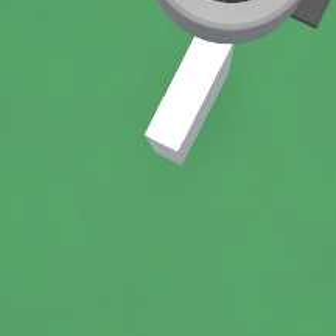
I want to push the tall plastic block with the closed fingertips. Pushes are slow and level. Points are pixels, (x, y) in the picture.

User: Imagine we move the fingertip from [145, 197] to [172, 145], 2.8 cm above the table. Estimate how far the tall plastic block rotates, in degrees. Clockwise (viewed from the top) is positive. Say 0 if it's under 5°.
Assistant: 0
